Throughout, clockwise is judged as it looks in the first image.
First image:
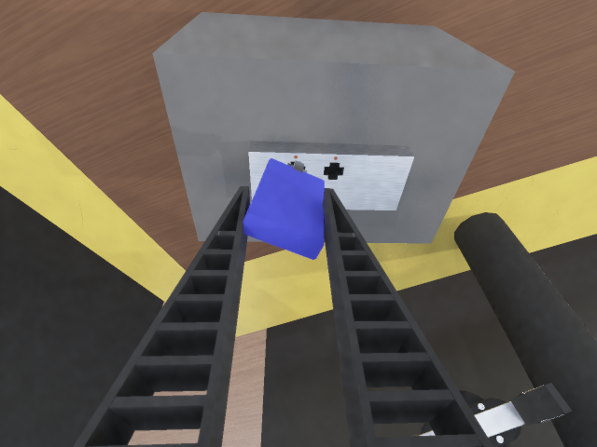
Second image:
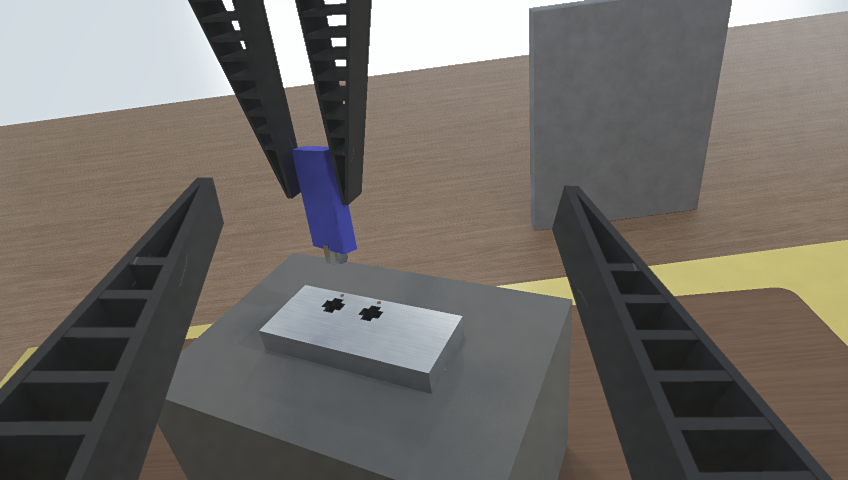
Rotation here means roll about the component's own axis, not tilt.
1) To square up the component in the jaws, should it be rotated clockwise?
no
